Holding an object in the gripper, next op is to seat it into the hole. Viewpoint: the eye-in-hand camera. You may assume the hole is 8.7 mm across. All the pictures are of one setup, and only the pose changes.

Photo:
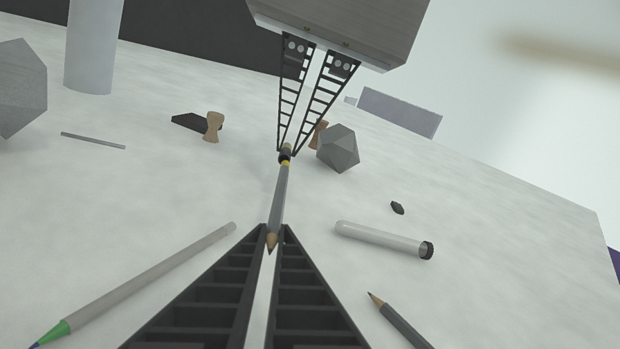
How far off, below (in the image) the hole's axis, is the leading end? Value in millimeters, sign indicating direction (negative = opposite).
3
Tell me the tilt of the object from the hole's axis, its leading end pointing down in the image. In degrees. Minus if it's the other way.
-4
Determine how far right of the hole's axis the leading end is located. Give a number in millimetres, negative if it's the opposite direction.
2
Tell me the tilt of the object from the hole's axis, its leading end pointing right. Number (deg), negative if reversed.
1
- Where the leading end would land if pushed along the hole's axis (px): (285, 162)
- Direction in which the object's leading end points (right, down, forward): [-0.02, -0.31, 0.95]

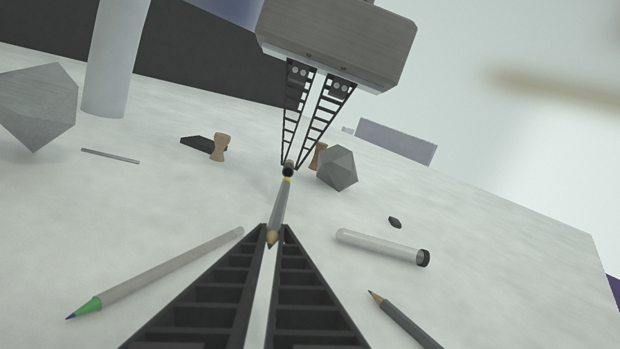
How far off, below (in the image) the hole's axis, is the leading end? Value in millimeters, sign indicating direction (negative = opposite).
4
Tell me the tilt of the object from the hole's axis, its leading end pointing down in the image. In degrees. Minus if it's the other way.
-2
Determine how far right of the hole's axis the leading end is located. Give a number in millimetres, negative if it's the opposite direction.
0
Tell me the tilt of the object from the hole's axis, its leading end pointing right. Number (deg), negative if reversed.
1
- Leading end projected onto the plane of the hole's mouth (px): (287, 176)
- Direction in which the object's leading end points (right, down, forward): [-0.02, -0.19, 0.98]

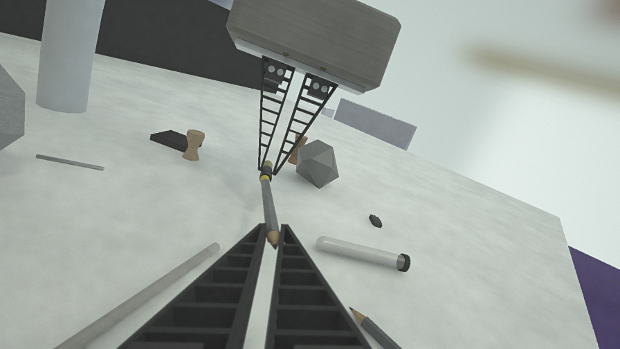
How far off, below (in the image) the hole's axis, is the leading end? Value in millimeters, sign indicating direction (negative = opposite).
-2
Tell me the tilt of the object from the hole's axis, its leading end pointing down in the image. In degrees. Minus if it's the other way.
1
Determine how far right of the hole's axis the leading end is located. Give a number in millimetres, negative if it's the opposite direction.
0
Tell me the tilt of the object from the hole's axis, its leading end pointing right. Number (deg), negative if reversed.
-4
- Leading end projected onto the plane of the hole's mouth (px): (265, 176)
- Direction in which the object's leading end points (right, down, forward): [-0.17, -0.20, 0.96]
